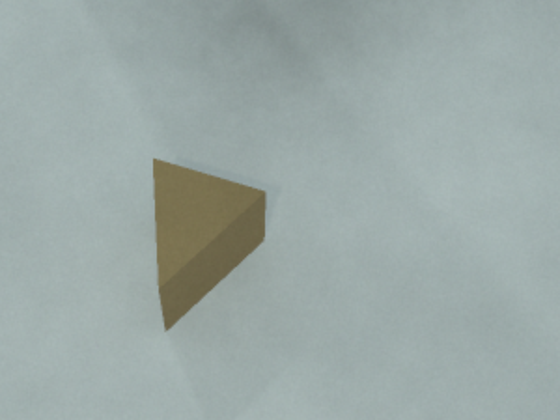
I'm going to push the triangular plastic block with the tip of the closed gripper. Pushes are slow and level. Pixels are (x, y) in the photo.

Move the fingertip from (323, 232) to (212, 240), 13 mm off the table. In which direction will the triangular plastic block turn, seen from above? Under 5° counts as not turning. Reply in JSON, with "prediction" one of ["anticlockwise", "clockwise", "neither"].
{"prediction": "anticlockwise"}
